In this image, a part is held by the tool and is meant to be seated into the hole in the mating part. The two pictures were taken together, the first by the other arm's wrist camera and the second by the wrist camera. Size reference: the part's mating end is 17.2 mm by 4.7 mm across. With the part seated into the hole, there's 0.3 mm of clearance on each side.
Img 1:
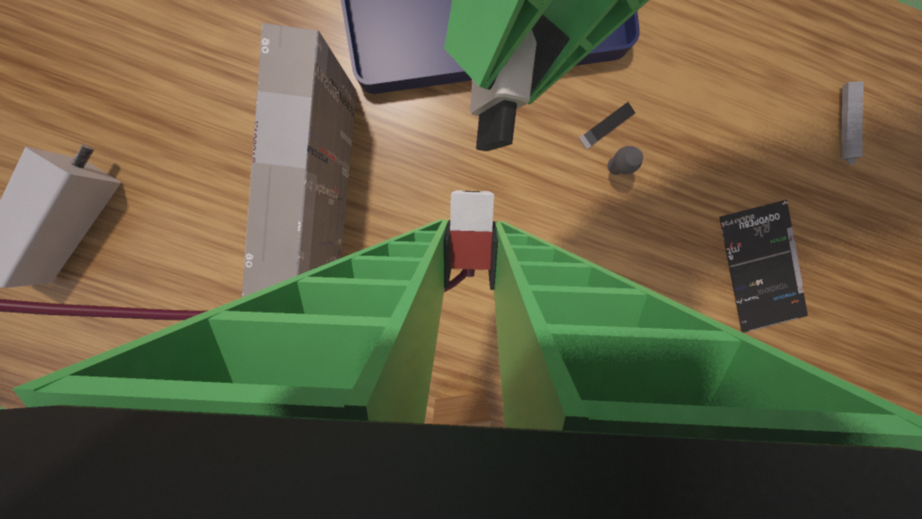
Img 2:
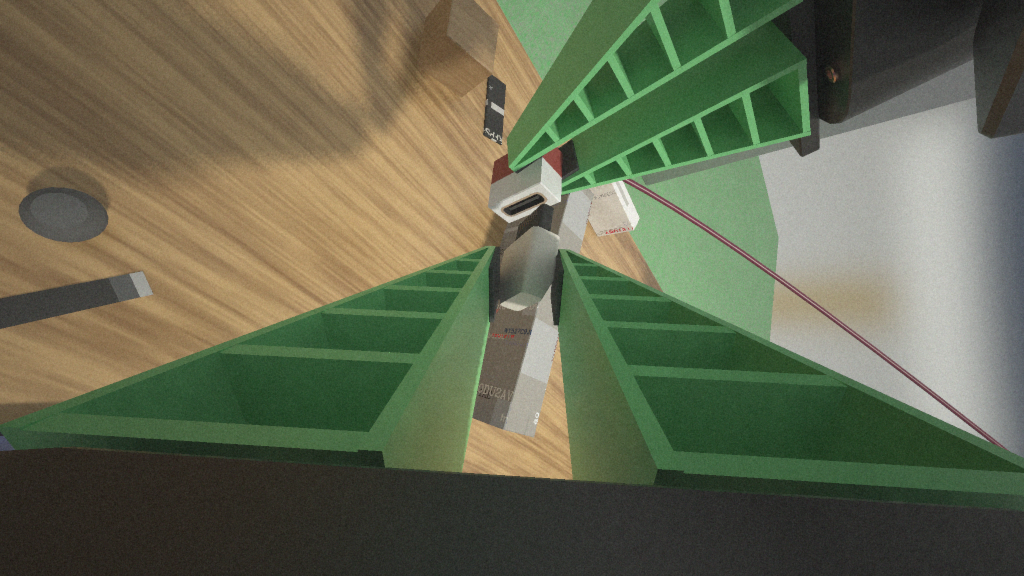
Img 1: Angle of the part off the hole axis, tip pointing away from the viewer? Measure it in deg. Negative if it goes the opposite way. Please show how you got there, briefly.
If it were straight, the part would be seen about 96° from end-on
It's seen about 100° from end-on
Its rear end leans 100 - 96 = 4° away from the viewer, so its tip points toward the viewer
Final answer: -4
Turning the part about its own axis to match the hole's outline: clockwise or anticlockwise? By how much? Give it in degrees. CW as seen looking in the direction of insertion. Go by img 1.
Clockwise, 22 degrees
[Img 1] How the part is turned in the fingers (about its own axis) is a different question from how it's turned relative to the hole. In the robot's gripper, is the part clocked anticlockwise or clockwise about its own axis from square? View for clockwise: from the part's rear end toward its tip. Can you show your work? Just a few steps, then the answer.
Across its tip, its midline runs from [485, 145] to [499, 148]
Square in the fingers, that would run from [488, 145] to [497, 148]
So it's rolled about 29° clockwise
Final answer: Clockwise
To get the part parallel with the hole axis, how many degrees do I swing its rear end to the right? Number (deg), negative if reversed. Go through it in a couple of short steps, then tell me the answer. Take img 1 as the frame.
Tip at [492, 147]
10 mm back along its center line: [496, 111]
If it were straight, that would be at [494, 110]
The difference has a component of 2.1 px to the right
At about 3.48 px/mm, that's 2.1 / 3.48 = 0.6 mm
Its rear end leans asin(0.6 / 10) = 3° that way, so its tip points to the left
Final answer: -3
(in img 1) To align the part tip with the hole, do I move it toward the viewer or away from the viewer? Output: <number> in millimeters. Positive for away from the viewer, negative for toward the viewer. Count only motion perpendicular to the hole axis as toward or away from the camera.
10.5
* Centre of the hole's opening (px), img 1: [472, 191]
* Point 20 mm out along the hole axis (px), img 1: [474, 128]
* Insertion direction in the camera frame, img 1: [-0.03, 0.97, 0.24]
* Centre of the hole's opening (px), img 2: [523, 205]
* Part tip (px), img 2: [535, 217]
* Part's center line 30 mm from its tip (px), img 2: [520, 299]
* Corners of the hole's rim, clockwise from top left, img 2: [501, 209], [538, 192], [546, 200], [510, 216]
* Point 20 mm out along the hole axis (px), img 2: [519, 250]
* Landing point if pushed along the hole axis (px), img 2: [537, 186]
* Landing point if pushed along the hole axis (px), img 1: [490, 192]
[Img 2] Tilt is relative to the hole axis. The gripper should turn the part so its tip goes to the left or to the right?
So the tip goes to the left.
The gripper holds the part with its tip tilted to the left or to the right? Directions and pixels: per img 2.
The tip is tilted to the right.
